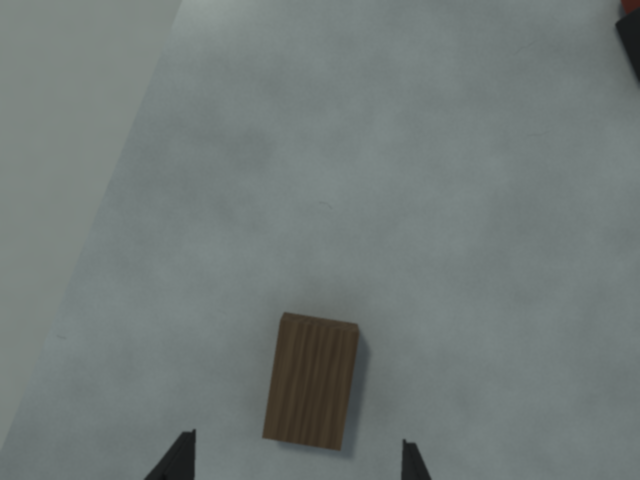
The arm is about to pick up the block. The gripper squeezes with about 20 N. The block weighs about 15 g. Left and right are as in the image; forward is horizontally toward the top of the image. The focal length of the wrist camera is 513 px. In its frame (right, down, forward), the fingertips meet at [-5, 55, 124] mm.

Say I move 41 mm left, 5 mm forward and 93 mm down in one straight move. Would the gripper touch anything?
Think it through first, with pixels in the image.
Path of the gripper's tip: [297, 466] to [216, 348]
Height above the table: 92 mm to -1 mm
After 82 mm, a finger hits the block at [292, 345].
Answer: Yes.

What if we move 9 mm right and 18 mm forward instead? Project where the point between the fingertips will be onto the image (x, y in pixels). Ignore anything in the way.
[333, 394]

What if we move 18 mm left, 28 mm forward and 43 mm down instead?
[251, 315]

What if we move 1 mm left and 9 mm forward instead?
[293, 430]

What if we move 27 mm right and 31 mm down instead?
[395, 417]

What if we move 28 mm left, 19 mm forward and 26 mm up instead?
[143, 431]

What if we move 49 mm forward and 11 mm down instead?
[300, 260]
